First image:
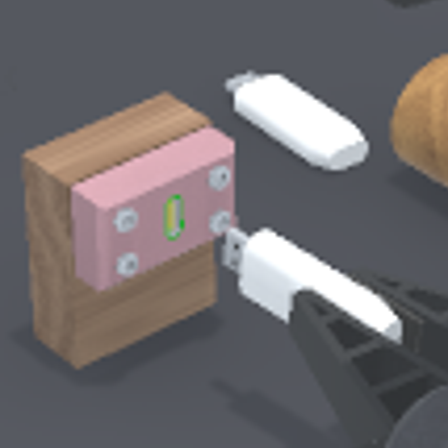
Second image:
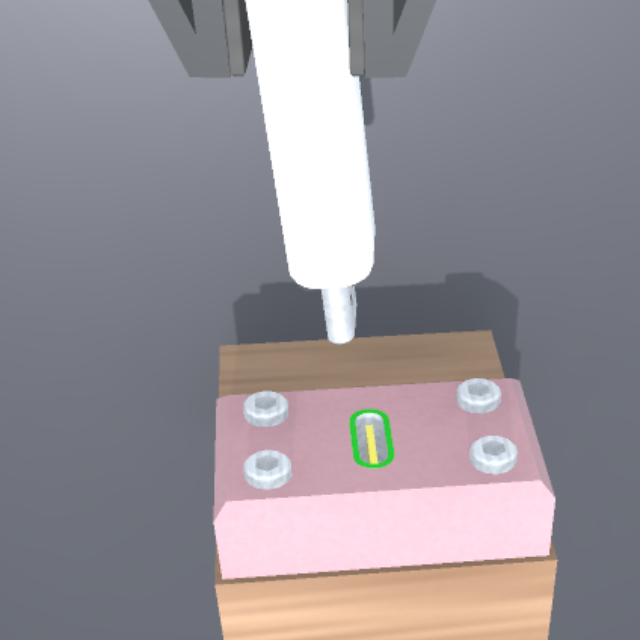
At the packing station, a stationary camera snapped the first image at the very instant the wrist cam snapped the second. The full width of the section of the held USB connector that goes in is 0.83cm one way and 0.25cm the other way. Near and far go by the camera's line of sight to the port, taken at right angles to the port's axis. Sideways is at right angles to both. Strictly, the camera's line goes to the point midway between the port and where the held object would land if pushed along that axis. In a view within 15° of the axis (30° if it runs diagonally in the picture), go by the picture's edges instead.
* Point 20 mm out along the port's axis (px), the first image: (241, 262)
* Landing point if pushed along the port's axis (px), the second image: (348, 435)
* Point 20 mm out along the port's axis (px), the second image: (366, 261)
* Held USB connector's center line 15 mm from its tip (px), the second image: (322, 169)
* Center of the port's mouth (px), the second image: (371, 437)
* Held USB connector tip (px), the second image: (342, 322)

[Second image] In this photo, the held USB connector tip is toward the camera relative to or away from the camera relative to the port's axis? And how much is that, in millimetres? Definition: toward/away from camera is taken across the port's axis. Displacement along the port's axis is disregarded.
0.5 mm away

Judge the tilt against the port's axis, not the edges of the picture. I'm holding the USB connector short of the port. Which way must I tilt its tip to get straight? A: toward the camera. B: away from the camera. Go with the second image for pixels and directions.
B
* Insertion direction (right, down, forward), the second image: [0.00, 0.72, 0.69]

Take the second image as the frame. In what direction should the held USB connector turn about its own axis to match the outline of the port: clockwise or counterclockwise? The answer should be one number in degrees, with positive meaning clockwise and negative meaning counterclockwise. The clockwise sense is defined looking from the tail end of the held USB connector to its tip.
-6

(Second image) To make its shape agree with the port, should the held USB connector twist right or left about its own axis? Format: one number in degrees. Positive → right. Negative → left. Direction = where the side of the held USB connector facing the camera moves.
6

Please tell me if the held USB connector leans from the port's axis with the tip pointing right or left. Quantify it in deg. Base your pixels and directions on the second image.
5 degrees right

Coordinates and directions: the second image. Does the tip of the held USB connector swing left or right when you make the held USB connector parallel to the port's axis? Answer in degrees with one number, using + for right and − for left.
-5
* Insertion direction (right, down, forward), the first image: [-0.58, -0.44, 0.68]
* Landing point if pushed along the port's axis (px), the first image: (184, 215)
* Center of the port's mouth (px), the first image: (174, 217)
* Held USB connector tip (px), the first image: (228, 245)
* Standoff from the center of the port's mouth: 13.4 mm
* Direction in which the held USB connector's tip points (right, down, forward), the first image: [-0.64, -0.45, 0.62]

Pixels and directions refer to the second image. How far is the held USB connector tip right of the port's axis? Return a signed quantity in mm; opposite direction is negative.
-2.4
